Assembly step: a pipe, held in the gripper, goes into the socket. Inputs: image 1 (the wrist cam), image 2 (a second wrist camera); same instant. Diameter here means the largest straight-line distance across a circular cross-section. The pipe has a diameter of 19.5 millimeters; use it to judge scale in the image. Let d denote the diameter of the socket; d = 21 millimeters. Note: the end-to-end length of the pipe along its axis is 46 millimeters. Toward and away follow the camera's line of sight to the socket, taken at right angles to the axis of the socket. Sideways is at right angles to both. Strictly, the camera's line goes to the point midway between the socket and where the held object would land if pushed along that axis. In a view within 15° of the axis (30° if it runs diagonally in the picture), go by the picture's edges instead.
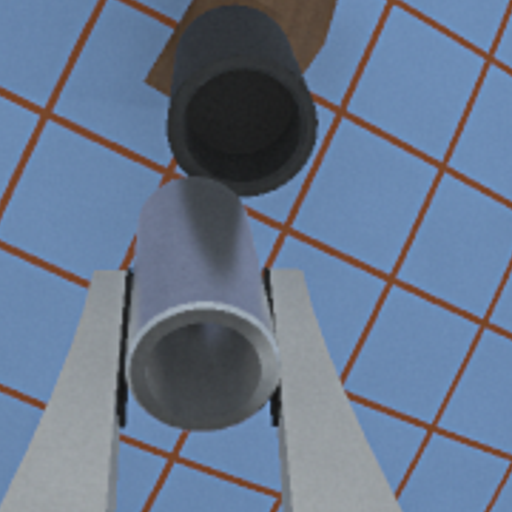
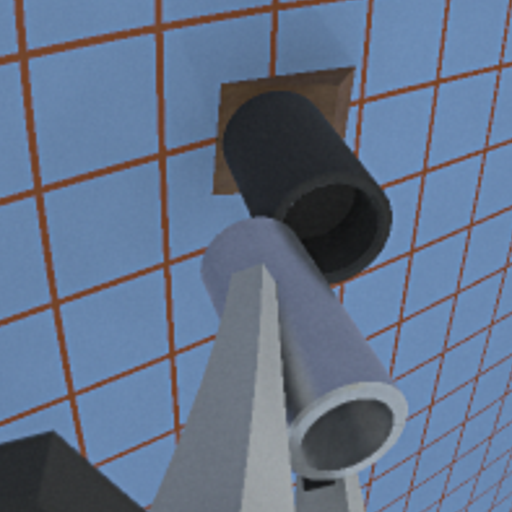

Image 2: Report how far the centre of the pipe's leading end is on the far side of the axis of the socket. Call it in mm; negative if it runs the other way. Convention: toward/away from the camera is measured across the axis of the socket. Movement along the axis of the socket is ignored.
-8
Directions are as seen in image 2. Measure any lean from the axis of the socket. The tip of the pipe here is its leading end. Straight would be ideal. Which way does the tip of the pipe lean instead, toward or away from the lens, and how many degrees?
Toward the lens, 2°
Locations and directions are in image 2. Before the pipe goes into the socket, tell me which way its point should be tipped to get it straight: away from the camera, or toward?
Away
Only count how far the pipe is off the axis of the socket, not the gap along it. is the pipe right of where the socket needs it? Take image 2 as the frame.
no
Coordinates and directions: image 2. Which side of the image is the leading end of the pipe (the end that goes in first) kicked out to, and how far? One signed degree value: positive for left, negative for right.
4°
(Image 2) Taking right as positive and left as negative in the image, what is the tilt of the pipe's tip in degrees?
-4°
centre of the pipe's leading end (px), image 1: [193, 229]
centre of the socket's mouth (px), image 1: [242, 128]
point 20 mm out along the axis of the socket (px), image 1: [248, 172]
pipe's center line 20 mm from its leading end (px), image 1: [197, 280]
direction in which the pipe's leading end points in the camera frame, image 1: [-0.04, -0.31, 0.95]
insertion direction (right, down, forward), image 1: [0.00, -0.36, 0.93]
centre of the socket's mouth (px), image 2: [331, 232]
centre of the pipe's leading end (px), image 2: [251, 262]
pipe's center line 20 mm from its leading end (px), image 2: [287, 327]
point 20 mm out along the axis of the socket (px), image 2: [365, 289]
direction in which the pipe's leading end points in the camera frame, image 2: [-0.34, -0.49, 0.80]
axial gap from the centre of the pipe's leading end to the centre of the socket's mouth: 7 mm
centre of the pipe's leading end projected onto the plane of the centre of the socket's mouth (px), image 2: [242, 242]
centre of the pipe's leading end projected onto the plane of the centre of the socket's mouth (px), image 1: [193, 211]
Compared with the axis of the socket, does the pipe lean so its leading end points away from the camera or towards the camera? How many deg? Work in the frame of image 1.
3° away
